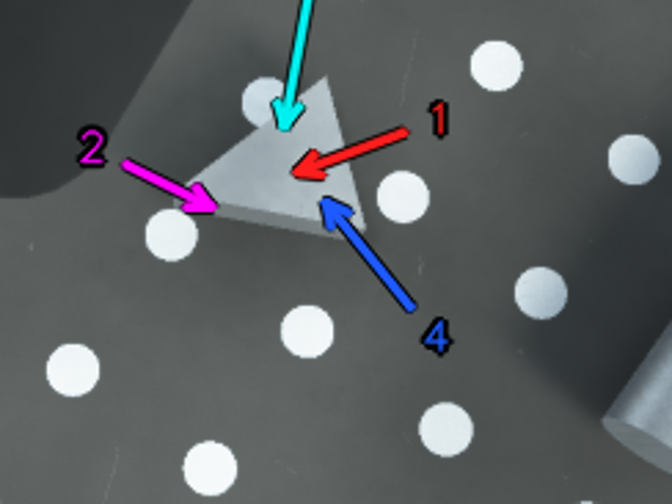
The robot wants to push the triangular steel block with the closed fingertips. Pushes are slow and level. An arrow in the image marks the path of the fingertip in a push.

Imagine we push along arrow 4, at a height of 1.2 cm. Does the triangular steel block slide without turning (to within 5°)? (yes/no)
no
